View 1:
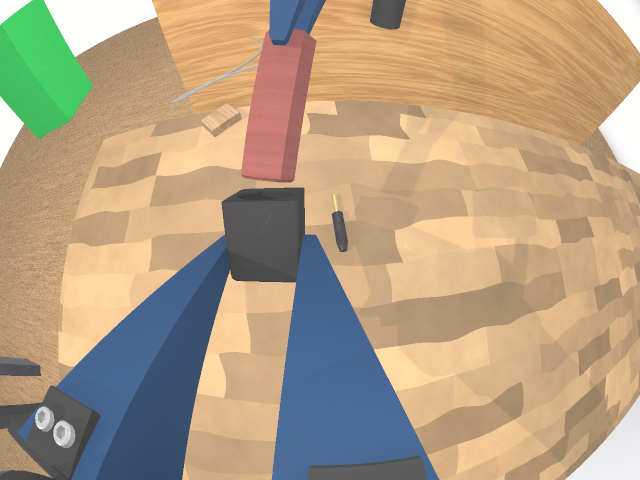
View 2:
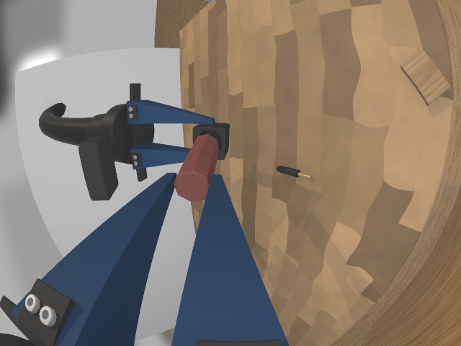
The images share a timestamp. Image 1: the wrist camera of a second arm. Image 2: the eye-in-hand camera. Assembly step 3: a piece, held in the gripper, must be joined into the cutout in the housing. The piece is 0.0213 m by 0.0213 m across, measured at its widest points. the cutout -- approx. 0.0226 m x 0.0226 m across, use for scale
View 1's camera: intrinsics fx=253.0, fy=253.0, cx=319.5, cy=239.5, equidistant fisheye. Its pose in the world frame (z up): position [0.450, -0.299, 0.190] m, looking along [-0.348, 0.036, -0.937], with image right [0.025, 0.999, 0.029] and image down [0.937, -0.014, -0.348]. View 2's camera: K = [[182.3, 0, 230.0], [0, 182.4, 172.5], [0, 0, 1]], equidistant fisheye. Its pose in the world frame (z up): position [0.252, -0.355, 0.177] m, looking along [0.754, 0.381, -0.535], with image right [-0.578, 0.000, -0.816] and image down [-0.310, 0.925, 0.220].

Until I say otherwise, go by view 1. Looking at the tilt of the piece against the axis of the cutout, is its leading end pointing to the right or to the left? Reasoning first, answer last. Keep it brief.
Leading end at [267, 179]
50 mm back along its center line: [284, 65]
If it were straight, that would be at [265, 61]
The difference has a component of 19.3 px to the right
At about 2.44 px/mm, that's 19.3 / 2.44 = 7.9 mm
Its back end leans asin(7.9 / 50) = 9° that way, so its leading end points to the left
=> Left
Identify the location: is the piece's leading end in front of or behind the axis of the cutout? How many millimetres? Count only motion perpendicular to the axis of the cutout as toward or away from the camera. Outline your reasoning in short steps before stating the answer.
View 1: leading end at [267, 179], cutout at [266, 193]
View 2: leading end at [206, 145], cutout at [208, 143]
Let g be the gap along the axis, d the offset away from view 1's camera, and s the offset to the right in view 1
s ≈ 0.5 mm
In view 1 it looks 5.8 mm out along the axis: 0.99 g + 0.17 d = 5.8
In view 2 it looks 2.9 mm out along the axis: 0.31 g - 0.77 d + 0.56 s = 2.9
Solving: g = 6.0 mm, d = -1.0 mm
=> In front, 1.0 mm
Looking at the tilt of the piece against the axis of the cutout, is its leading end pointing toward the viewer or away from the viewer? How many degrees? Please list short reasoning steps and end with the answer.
Leading end at [267, 179]
50 mm back along its center line: [284, 65]
If it were straight, that would be at [265, 61]
The difference has a component of 2.1 px away from the viewer
At about 0.76 px/mm, that's 2.1 / 0.76 = 2.8 mm
Its back end leans asin(2.8 / 50) = 3° that way, so its leading end points toward the viewer
=> Toward, 3°
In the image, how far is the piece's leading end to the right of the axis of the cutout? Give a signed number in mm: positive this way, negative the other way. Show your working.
Leading end at [267, 179], cutout at [266, 193]
Gap along the axis ≈ 6.1 mm
Pushed straight in, it lands at [267, 194]
Its miss has a component of 1.1 px to the right
Scale that way ≈ 2.38 px/mm
Offset = 1.1 / 2.38 = 0.5 mm
=> 0.5
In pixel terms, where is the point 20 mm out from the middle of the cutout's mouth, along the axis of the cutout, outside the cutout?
[264, 146]
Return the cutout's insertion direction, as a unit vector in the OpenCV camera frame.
[0.00, 0.93, 0.35]
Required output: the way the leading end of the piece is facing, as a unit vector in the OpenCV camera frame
[-0.14, 0.95, 0.27]
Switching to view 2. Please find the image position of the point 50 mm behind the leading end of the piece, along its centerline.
[195, 175]
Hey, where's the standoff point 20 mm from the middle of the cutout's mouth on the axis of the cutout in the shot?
[203, 149]
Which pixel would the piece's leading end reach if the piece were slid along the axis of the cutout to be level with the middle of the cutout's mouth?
[207, 144]
